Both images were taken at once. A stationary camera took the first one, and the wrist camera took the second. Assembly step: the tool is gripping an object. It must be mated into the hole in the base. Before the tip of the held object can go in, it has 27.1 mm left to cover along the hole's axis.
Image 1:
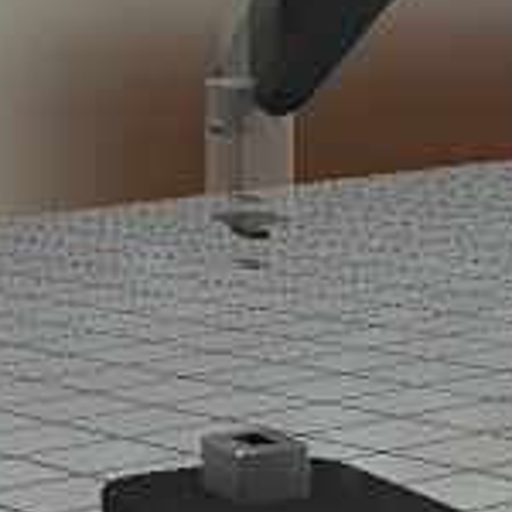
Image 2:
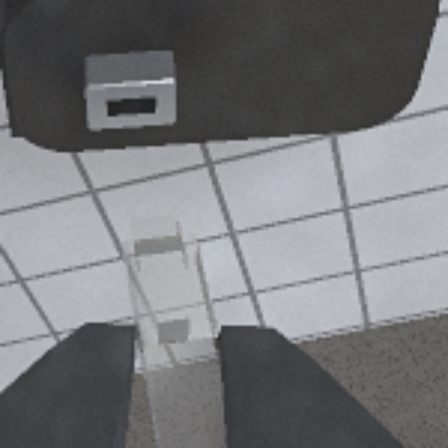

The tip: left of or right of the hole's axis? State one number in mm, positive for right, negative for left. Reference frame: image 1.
1
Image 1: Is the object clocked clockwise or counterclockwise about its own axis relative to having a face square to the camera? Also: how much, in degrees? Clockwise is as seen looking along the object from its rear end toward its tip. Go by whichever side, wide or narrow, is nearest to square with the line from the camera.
Unclear from this view: somewhere between 4° counterclockwise and 35° counterclockwise. A closer look or another angle would help.
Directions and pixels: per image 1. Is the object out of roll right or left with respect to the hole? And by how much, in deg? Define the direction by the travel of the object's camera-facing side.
0°
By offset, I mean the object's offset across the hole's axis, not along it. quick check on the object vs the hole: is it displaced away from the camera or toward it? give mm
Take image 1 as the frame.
toward the camera, 2 mm
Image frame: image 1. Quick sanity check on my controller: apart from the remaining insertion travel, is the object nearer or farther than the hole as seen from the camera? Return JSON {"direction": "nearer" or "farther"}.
{"direction": "nearer"}
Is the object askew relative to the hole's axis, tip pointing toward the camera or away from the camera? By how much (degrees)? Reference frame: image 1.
away, 4°
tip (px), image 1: [250, 263]
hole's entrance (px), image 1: [254, 439]
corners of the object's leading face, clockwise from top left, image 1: [231, 260], [250, 258], [270, 267], [250, 268]
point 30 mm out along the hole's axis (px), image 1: [244, 243]
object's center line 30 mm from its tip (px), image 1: [249, 63]
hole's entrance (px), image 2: [131, 106]
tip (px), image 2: [153, 222]
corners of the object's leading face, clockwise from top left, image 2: [130, 219], [176, 213], [176, 225], [130, 231]
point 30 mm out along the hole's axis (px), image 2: [144, 237]
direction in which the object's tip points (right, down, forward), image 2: [-0.11, -0.81, 0.57]
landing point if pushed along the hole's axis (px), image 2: [141, 105]
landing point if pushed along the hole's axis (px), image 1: [258, 441]
